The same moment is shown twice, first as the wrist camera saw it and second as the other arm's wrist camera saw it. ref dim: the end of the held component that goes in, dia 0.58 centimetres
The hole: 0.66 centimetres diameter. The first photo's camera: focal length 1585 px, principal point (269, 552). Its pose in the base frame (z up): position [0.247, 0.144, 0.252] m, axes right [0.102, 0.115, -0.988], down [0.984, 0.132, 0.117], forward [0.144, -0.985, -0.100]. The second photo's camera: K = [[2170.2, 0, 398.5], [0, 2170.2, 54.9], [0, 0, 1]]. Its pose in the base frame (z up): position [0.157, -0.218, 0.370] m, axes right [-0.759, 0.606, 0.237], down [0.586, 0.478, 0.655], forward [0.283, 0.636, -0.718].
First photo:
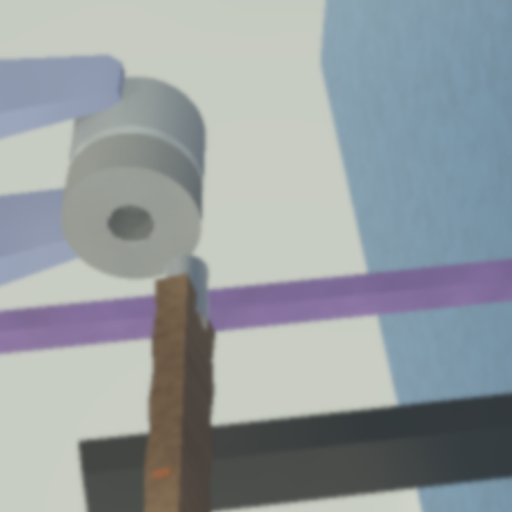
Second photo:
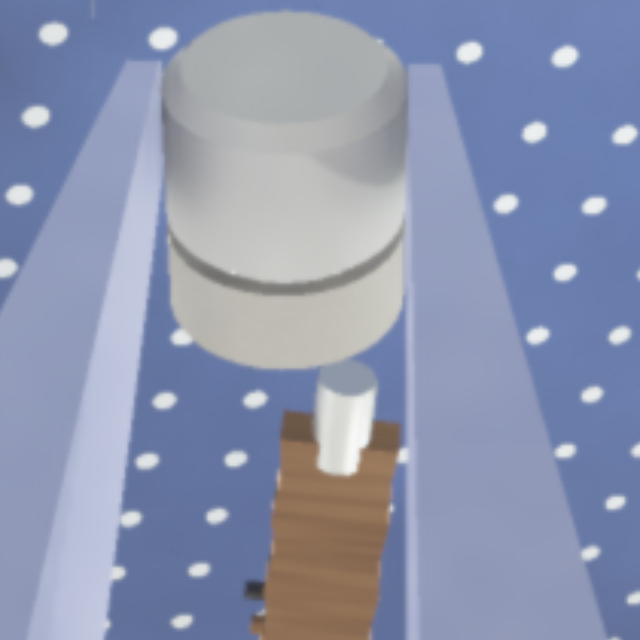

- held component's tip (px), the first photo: (187, 269)
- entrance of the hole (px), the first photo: (131, 224)
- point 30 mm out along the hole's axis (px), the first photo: (117, 366)
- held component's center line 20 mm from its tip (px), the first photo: (183, 382)
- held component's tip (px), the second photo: (347, 377)
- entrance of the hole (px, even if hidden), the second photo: (287, 292)
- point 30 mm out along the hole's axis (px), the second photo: (290, 537)
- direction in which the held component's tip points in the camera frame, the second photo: [0.11, -0.84, -0.52]
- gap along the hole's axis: 19.3 mm
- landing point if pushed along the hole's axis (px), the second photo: (348, 219)
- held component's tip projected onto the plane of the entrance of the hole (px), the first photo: (192, 181)

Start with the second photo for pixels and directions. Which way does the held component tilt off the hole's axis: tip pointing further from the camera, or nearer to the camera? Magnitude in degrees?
1° further

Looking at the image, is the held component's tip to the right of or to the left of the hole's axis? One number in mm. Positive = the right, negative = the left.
+5.6

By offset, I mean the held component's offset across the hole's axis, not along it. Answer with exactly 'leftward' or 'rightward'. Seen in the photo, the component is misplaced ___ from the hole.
rightward

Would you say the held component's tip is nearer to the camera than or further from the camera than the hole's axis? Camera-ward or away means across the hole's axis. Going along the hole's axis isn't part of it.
further

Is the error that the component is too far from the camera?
Yes

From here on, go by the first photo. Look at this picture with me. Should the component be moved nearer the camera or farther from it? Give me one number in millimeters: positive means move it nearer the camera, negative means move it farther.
-8.7 mm

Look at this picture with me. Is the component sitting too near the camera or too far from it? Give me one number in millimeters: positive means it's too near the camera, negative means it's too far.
+8.7 mm
